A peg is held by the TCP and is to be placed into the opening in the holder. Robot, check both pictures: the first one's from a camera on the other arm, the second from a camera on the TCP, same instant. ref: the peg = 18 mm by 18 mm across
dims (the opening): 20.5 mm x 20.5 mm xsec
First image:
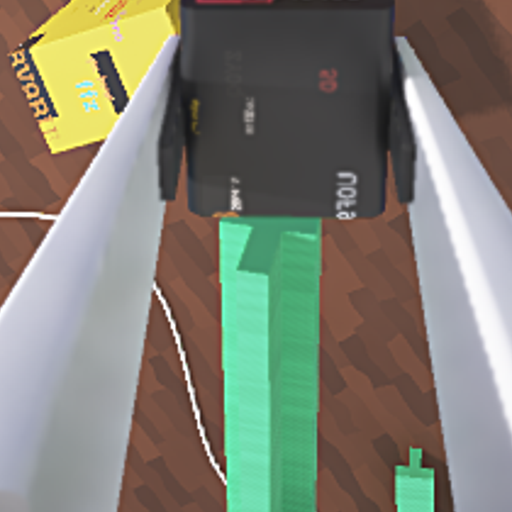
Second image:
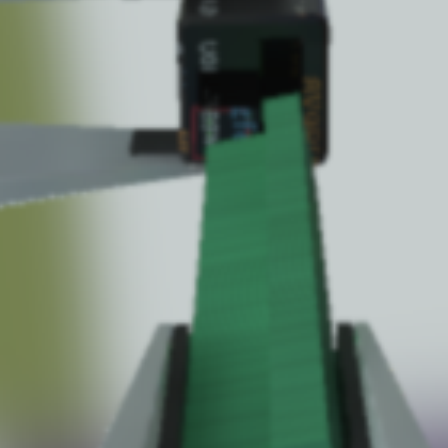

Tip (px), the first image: [263, 238]
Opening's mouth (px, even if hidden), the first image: [295, 171]
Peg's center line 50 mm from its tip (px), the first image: [265, 445]
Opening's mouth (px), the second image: [250, 88]
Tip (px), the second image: [259, 149]
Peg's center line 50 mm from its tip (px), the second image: [260, 294]
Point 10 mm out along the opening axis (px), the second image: [250, 109]
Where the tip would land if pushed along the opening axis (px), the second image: [259, 115]
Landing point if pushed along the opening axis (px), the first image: [262, 165]

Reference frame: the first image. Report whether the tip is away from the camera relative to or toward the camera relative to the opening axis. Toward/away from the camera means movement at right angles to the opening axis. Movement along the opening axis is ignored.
Away

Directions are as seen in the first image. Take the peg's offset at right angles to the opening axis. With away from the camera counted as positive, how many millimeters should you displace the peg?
-1.6 mm

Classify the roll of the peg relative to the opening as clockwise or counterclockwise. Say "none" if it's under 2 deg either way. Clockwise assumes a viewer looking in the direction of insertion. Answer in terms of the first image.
Counterclockwise

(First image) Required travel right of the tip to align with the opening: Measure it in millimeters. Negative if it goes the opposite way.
5.6

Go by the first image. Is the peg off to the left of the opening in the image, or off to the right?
It's off to the left.

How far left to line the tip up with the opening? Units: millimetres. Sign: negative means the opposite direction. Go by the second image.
1.6

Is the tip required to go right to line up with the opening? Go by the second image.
No
